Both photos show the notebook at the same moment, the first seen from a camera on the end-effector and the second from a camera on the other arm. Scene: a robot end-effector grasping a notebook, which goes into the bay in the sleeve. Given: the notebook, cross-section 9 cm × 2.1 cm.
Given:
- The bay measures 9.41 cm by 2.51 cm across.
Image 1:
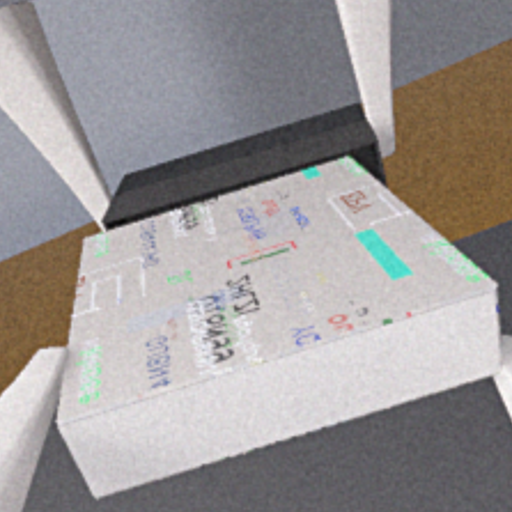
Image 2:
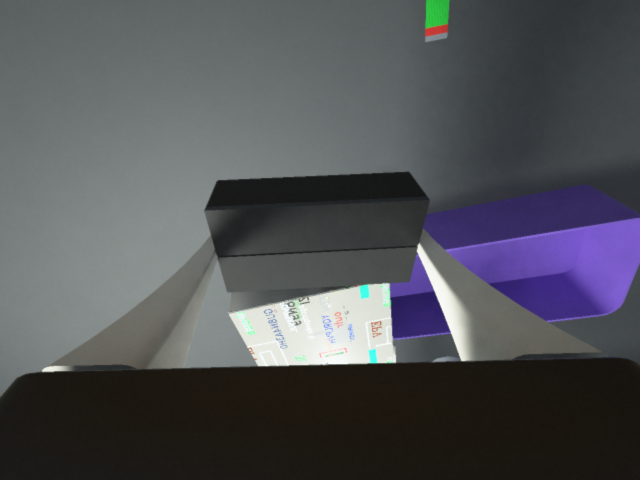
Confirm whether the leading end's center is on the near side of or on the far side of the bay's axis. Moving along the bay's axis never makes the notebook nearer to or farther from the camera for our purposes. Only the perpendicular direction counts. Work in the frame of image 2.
near side
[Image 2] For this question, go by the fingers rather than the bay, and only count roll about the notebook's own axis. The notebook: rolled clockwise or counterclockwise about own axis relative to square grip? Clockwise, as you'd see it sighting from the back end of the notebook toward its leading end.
counterclockwise
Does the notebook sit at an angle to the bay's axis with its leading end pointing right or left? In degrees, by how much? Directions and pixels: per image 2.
left, 10°
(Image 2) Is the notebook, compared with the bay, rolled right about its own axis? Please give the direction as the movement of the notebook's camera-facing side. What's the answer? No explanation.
yes
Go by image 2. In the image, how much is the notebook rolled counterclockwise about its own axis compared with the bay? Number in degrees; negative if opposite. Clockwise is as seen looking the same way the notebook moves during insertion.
-2
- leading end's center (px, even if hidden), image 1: (225, 226)
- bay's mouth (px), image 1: (247, 218)
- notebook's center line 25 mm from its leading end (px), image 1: (235, 253)
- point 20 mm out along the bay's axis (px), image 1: (246, 241)
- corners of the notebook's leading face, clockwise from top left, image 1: (86, 239), (347, 158), (358, 214), (108, 292)
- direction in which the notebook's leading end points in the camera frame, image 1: [-0.16, -0.50, 0.85]
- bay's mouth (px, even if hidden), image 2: (317, 269)
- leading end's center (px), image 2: (306, 283)
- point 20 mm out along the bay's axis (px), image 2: (317, 294)
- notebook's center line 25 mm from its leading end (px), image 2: (314, 310)
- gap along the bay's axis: 7.9 mm
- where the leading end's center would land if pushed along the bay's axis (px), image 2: (305, 273)
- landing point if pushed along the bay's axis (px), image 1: (226, 218)
